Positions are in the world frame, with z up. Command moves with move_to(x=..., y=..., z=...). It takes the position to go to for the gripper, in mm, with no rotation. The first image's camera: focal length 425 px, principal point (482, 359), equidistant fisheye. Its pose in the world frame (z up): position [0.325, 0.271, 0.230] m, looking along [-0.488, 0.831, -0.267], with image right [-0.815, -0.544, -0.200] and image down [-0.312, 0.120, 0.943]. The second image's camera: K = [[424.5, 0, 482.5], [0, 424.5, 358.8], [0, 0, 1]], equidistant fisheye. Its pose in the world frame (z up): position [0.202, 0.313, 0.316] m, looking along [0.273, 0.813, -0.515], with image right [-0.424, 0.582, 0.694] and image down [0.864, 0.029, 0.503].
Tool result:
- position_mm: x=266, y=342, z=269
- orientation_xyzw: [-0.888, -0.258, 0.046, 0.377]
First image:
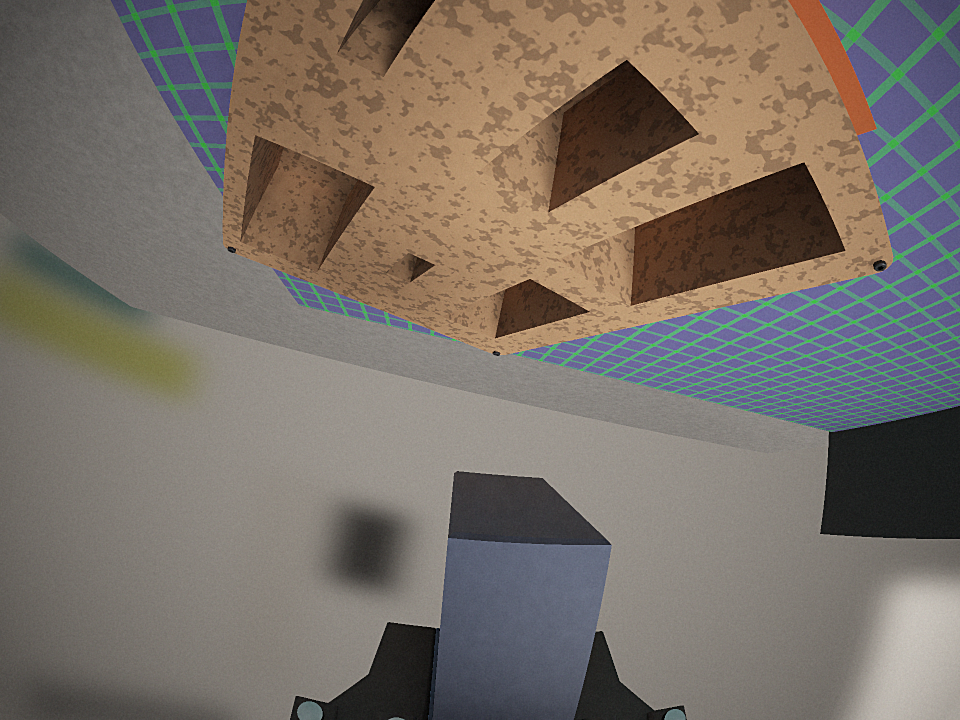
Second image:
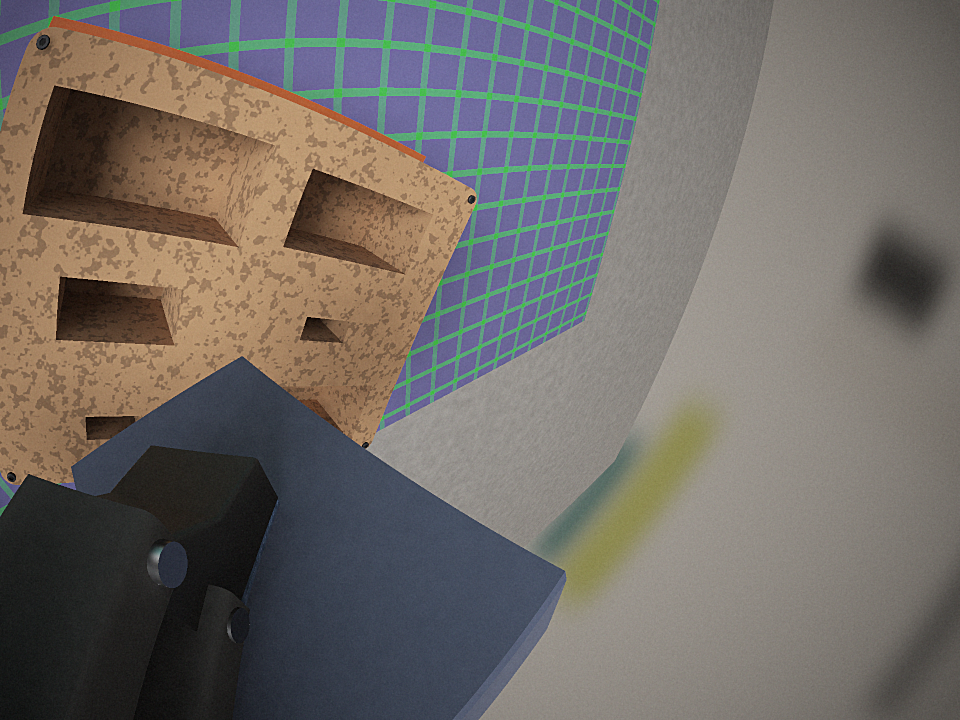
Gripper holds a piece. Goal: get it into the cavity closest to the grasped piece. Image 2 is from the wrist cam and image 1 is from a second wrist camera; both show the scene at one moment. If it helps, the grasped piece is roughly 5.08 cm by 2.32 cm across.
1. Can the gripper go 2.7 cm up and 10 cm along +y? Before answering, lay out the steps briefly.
Now at x=266, y=342, z=269
Move by x=0, y=100, z=27
x: 266 + 0 = 266
y: 342 + 100 = 442
z: 269 + 27 = 296
So: move_to(x=266, y=442, z=296)
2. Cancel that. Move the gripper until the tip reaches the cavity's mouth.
move_to(x=270, y=333, z=189)
